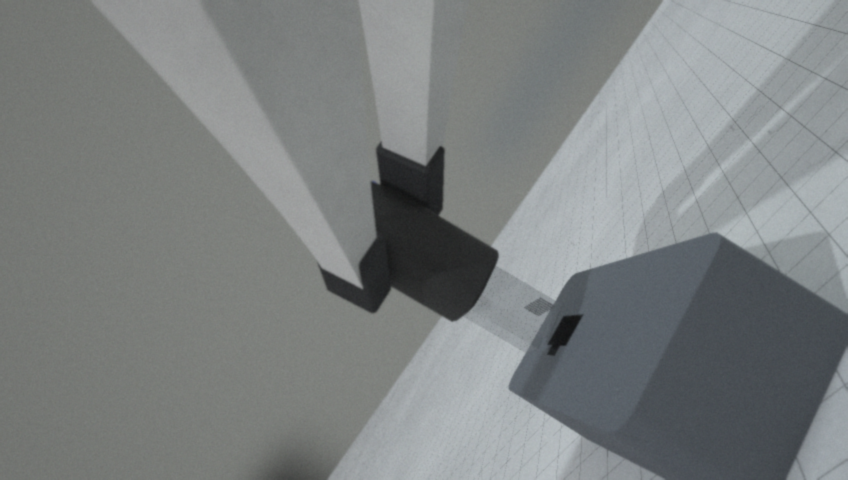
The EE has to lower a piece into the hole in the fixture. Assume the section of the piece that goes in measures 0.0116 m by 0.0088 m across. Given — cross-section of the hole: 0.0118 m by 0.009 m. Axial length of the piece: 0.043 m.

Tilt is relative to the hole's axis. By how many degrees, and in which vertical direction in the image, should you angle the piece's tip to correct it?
2° down

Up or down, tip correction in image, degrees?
Down 2°

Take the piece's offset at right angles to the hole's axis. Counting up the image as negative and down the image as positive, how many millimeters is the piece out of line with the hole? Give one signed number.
+1.7 mm

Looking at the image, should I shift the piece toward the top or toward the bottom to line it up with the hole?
Shift it toward the top of the image.

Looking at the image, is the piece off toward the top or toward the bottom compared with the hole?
It's off toward the bottom of the image.

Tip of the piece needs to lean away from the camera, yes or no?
No
